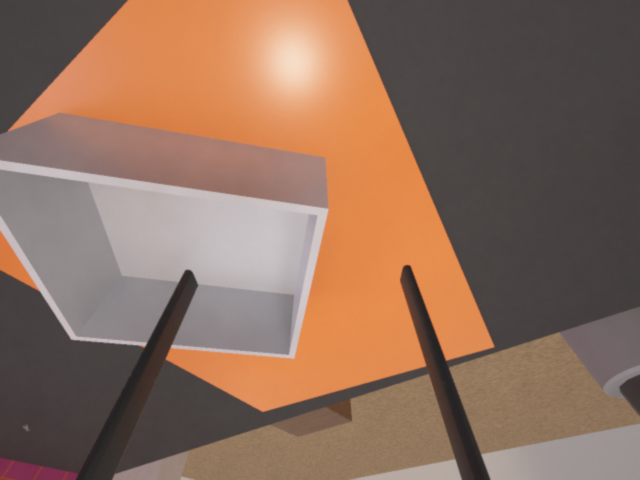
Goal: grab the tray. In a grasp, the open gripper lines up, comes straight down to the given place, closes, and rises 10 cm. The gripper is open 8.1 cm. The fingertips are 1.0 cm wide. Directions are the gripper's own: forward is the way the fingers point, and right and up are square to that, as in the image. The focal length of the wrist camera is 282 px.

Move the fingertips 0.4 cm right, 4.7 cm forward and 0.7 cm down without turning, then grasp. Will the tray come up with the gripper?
Yes.
